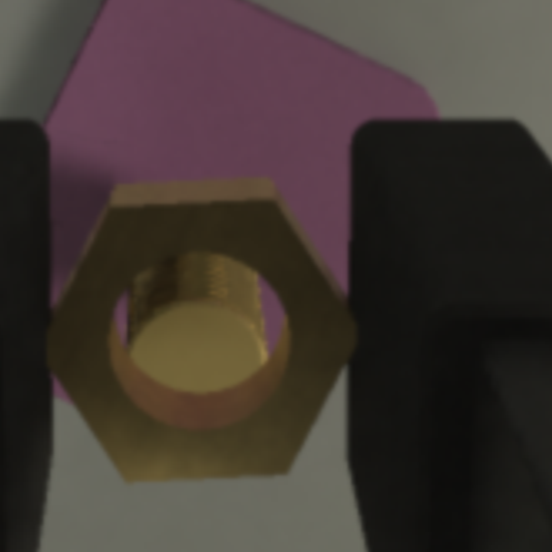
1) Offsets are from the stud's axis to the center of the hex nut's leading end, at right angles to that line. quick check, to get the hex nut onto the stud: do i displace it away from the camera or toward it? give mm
away from the camera, 8.1 mm
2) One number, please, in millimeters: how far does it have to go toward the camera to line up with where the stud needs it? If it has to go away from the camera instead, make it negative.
-8.1 mm
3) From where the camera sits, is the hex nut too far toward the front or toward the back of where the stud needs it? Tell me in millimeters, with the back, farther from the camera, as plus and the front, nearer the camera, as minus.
-8.1 mm
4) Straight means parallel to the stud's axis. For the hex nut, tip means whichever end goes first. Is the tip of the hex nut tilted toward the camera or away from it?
away
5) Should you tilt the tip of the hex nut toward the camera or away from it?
toward
